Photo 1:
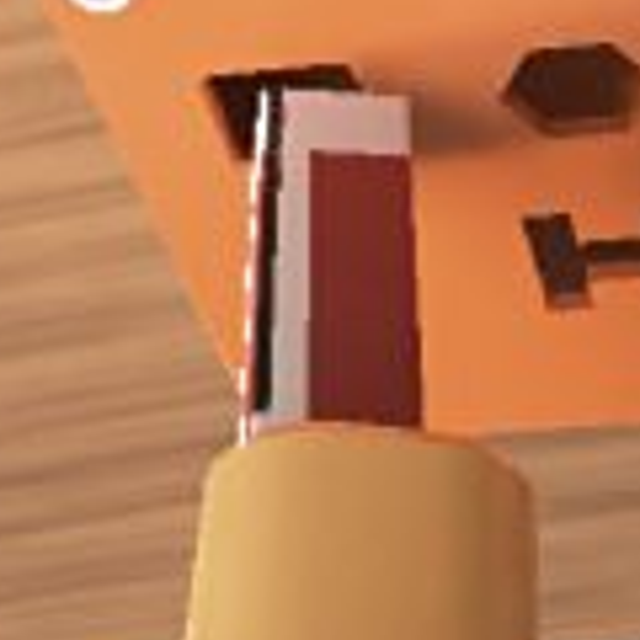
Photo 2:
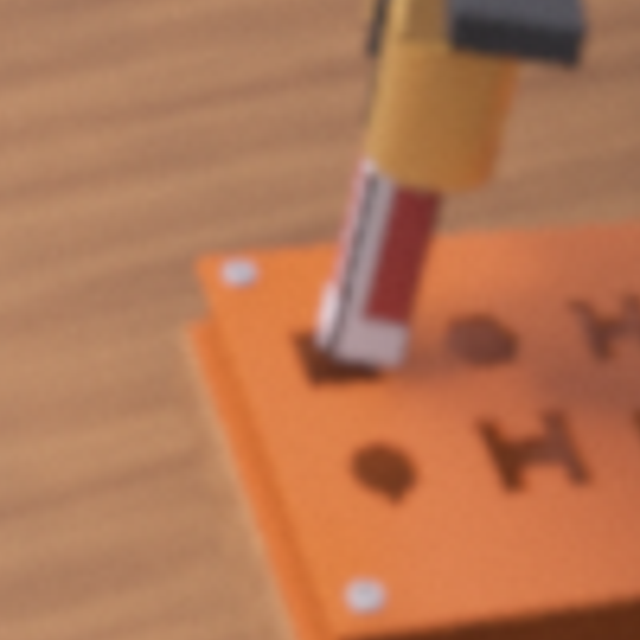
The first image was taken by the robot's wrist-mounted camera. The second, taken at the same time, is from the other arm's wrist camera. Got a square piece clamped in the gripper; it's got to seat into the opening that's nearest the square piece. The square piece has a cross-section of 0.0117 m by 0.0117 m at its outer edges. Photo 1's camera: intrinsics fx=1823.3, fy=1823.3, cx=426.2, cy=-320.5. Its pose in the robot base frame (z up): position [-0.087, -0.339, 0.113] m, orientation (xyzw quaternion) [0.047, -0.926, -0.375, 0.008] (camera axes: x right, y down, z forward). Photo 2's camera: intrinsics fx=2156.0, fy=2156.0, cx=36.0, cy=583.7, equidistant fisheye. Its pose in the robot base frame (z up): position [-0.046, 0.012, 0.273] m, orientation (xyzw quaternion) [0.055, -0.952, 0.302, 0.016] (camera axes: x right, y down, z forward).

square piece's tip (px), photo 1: (329, 147)
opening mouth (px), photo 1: (292, 119)
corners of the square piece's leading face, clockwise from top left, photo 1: (263, 87), (409, 96), (393, 204), (252, 196)
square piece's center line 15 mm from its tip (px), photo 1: (329, 290)
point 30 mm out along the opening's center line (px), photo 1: (252, 471)
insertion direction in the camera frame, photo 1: [0.04, -0.64, 0.77]
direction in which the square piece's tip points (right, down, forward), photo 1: [-0.04, -0.48, 0.87]
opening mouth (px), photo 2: (337, 355)
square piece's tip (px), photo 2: (362, 338)
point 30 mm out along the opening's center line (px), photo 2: (367, 205)
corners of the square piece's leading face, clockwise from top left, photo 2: (324, 311), (397, 324), (400, 365), (324, 352)
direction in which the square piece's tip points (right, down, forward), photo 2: [-0.13, 0.76, 0.63]
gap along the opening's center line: 3.2 mm
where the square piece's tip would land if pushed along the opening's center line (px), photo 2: (358, 353)
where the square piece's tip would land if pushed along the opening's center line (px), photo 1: (332, 115)
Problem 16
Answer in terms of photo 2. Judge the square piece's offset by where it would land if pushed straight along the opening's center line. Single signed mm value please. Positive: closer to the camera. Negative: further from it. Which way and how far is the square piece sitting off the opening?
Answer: -1.5
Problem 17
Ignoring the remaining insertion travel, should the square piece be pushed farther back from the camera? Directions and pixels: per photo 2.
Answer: No.
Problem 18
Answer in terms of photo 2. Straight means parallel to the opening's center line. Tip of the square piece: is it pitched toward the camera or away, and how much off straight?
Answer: Toward, 11°
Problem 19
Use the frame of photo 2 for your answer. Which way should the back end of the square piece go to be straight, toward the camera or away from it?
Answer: Toward the camera, by 11°.
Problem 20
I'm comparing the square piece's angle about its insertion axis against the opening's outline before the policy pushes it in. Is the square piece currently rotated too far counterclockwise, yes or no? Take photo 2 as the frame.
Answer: No.
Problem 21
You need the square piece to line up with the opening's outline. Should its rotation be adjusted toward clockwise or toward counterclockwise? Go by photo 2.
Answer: It should be adjusted toward counterclockwise.
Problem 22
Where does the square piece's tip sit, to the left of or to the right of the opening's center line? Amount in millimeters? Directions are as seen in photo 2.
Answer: right, 3.1 mm
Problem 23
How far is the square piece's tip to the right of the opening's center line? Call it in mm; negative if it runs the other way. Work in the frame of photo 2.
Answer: 3.1
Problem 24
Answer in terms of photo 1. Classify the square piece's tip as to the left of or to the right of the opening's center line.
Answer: right
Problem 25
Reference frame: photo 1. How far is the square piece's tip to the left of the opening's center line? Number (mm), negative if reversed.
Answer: -3.3
